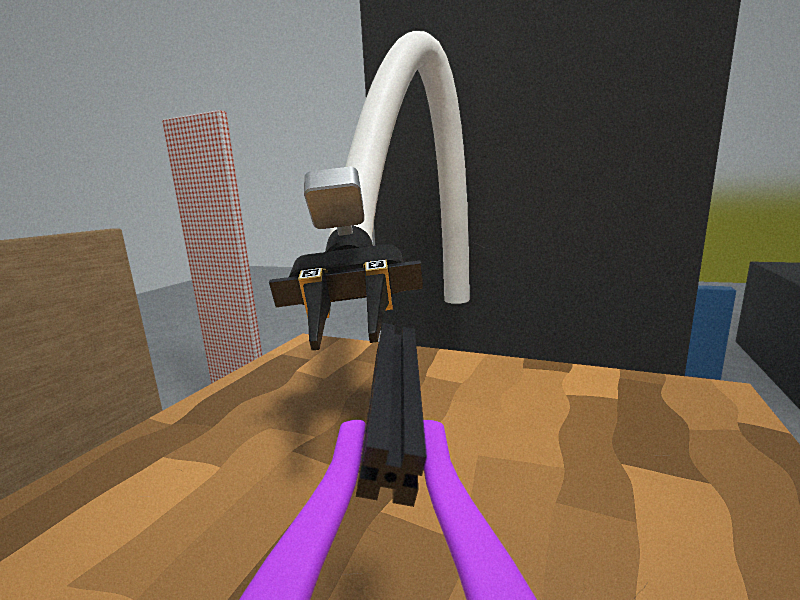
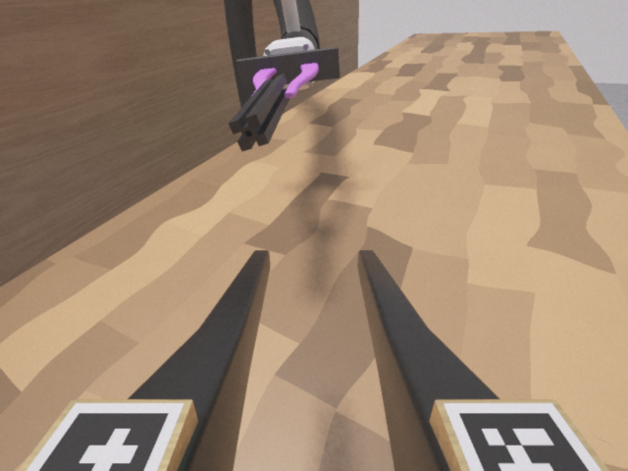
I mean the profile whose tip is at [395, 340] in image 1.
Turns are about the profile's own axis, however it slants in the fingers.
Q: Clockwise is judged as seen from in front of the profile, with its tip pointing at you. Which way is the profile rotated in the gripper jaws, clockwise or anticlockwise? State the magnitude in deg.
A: 12° anticlockwise
